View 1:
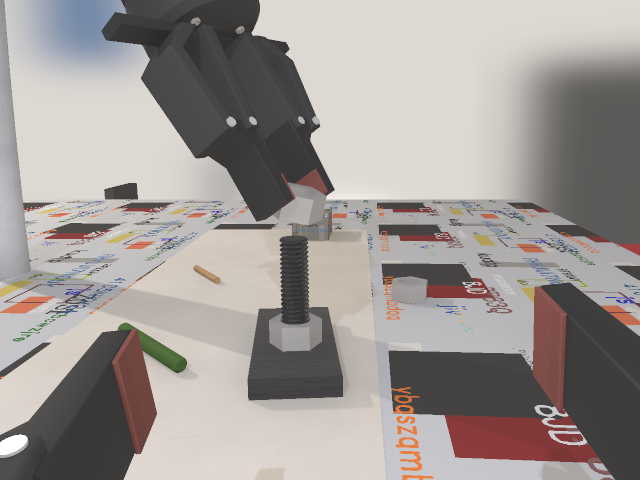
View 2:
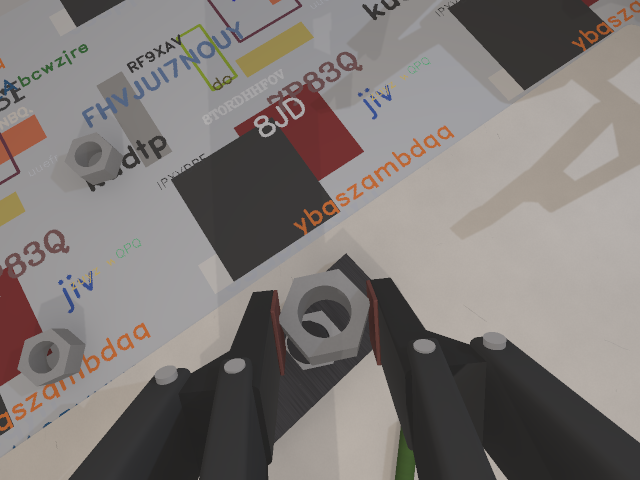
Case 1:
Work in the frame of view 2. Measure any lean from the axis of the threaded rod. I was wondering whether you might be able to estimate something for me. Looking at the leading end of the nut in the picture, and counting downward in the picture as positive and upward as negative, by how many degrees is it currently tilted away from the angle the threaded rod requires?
+15°

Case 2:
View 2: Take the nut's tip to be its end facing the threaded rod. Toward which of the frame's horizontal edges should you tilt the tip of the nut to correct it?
Toward the top edge

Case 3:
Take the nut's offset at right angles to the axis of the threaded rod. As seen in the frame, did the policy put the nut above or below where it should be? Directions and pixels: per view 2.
Above

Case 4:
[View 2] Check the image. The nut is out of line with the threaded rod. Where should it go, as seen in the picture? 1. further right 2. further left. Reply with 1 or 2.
2

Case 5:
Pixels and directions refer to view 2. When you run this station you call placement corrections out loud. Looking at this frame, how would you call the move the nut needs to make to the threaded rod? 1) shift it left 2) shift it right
1

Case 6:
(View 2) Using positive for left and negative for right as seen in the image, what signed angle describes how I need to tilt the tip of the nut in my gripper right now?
2°

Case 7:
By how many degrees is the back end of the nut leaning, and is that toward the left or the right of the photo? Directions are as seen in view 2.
2°, toward the left.

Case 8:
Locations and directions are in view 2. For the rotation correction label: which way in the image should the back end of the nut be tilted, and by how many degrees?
Right, 2°
